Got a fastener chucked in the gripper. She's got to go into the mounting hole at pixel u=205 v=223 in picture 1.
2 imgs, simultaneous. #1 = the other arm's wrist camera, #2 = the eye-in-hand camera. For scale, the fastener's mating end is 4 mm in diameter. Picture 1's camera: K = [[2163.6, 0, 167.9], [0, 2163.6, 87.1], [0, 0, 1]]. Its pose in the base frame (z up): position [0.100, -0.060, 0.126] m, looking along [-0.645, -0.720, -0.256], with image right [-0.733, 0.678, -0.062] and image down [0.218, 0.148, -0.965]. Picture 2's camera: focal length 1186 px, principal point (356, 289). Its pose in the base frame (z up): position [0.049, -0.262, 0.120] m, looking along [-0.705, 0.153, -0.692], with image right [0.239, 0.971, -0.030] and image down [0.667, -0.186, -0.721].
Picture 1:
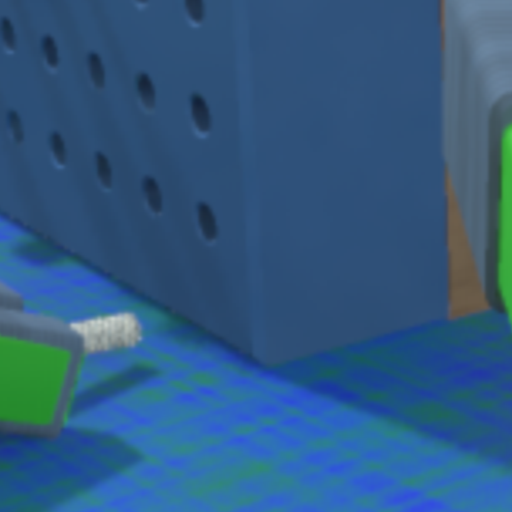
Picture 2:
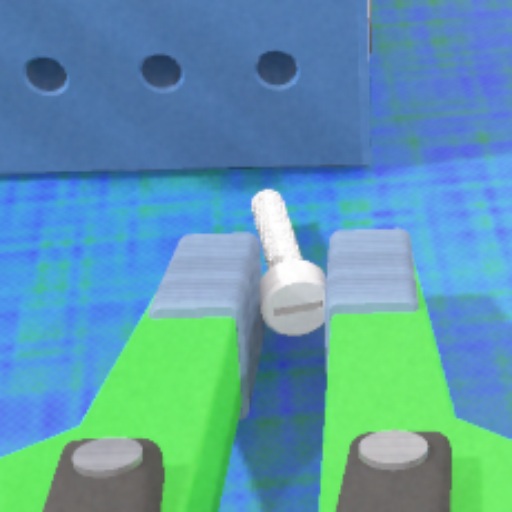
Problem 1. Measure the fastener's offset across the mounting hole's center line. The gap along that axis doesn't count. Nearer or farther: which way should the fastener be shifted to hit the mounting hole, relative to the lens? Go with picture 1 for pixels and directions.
Nearer
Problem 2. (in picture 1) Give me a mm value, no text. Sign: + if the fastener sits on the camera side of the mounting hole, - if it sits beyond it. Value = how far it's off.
-6
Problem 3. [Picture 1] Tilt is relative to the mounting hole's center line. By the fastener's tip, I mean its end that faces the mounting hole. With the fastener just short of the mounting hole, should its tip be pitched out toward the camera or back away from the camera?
Out toward the camera
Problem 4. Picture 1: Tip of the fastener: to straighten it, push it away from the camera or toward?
Toward
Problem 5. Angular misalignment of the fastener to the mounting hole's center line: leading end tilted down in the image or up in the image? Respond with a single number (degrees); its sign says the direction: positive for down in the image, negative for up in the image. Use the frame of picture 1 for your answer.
3
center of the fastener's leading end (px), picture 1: (130, 329)
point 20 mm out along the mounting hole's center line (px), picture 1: (59, 258)
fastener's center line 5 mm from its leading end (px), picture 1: (98, 335)
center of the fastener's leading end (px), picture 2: (267, 203)
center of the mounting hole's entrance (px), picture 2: (276, 70)
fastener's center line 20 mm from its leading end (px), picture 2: (295, 298)
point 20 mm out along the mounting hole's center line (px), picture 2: (268, 175)
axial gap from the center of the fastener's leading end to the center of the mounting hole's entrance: 10 mm
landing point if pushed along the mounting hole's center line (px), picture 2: (271, 150)
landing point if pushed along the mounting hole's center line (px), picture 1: (204, 310)
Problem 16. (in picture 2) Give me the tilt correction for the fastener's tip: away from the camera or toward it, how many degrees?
Toward the camera, 10°
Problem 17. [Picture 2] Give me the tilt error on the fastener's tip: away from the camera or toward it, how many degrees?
Away from the camera, 10°
